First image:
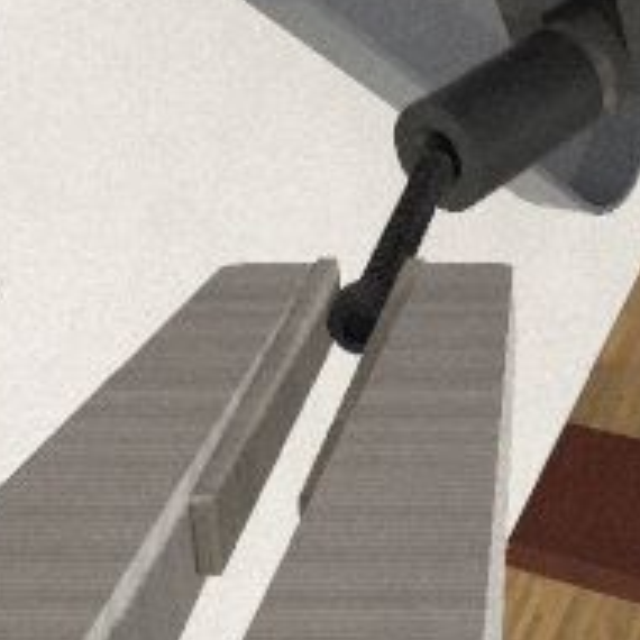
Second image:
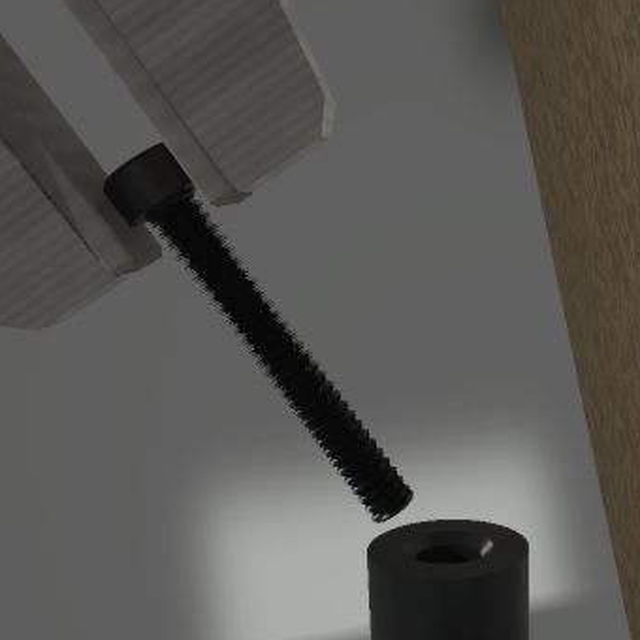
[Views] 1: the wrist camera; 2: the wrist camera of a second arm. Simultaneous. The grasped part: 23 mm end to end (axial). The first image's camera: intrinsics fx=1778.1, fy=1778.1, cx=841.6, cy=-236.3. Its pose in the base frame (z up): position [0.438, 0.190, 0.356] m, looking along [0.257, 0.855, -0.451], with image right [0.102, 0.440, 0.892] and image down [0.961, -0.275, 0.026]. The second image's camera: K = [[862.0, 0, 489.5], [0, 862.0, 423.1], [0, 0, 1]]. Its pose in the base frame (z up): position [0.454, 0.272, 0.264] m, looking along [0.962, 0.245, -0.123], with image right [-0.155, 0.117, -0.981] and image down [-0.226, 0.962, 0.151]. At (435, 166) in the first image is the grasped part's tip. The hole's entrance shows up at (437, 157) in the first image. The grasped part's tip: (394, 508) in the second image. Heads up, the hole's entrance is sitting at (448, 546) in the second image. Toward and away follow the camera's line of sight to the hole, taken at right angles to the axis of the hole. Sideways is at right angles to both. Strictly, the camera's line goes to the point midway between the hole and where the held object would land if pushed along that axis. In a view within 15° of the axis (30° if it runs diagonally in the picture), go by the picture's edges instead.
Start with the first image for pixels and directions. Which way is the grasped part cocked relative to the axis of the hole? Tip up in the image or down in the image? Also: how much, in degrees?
up, 16°

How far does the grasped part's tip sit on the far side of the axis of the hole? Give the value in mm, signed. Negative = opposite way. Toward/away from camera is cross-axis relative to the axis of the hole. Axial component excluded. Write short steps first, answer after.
The first image: tip at (435, 166), hole at (437, 157)
The second image: tip at (394, 508), hole at (448, 546)
Let g be the gap along the axis, d the offset away from the first image's camera, and s the offset downward in the first image
s ≈ 0.5 mm
In the first image it looks 0.5 mm out along the axis: 0.81 g + 0.59 d = 0.5
In the second image it looks -3.1 mm across the axis (right is positive): 0.79 d - 0.61 s = -3.1
Solving: g = 3.2 mm, d = -3.5 mm
Answer: -3.5

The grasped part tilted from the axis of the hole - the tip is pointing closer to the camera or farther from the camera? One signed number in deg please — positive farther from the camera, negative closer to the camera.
28
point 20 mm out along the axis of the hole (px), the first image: (243, 278)
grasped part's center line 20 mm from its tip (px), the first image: (371, 303)
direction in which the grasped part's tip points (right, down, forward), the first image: [0.00, -0.26, 0.97]
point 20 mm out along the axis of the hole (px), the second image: (440, 211)
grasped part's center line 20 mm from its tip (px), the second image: (176, 212)
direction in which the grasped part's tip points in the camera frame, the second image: [0.54, 0.80, 0.27]
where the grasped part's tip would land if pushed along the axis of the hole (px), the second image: (396, 558)
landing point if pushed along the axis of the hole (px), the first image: (463, 149)
